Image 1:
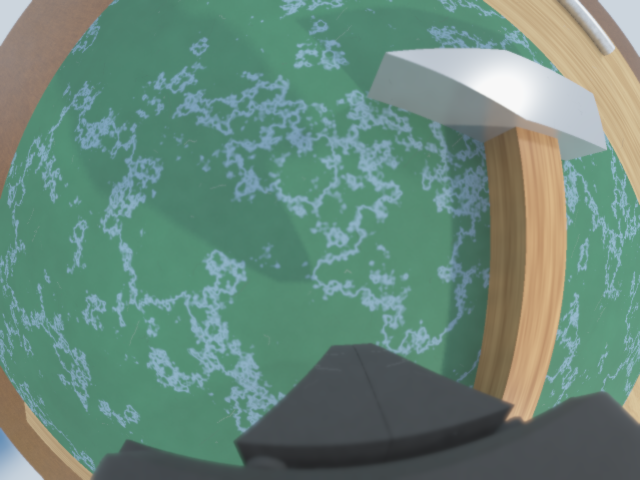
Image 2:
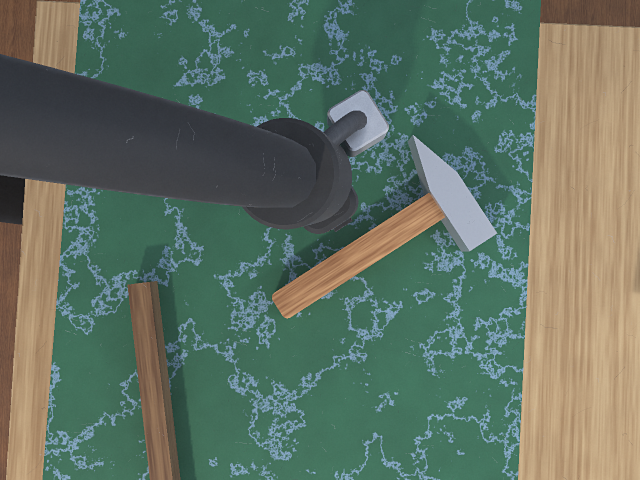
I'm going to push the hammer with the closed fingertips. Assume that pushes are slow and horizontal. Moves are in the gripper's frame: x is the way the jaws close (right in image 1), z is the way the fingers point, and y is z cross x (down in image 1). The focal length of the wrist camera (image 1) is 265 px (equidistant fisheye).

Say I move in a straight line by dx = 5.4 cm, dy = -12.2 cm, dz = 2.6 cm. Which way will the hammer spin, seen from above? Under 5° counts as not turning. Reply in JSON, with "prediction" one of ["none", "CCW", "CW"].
{"prediction": "CW"}

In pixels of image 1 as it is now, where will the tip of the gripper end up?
(464, 21)

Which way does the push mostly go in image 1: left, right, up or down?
up

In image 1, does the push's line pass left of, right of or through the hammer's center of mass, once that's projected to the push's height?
Left of it
